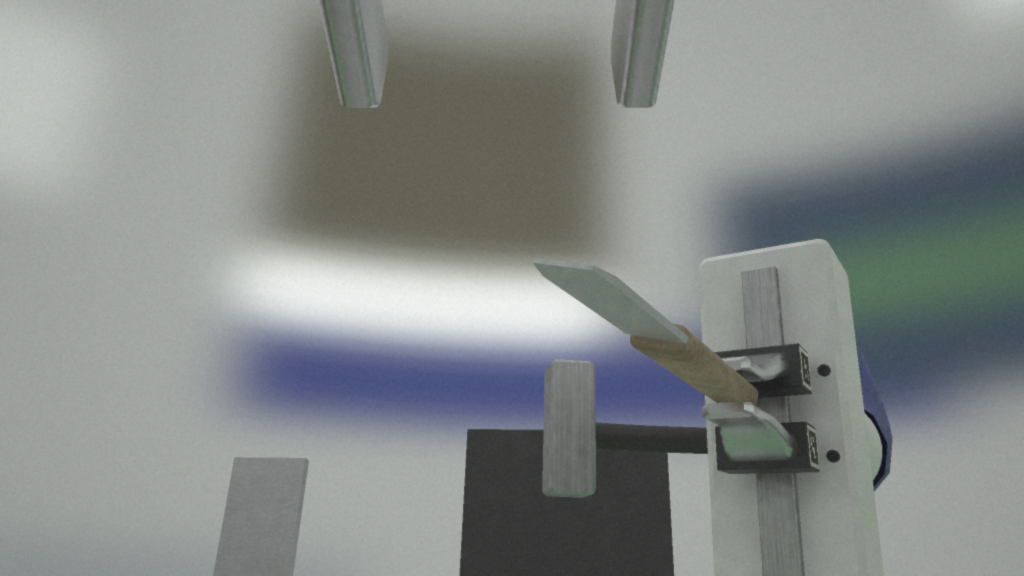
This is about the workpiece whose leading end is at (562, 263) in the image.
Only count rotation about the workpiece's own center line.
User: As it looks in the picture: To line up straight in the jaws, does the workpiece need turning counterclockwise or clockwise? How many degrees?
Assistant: counterclockwise, 15°
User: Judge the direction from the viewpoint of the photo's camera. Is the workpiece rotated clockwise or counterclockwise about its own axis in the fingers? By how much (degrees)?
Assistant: clockwise, 15°
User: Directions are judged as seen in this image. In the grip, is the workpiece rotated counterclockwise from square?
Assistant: no
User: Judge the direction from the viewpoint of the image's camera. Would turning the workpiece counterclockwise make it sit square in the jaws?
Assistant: yes
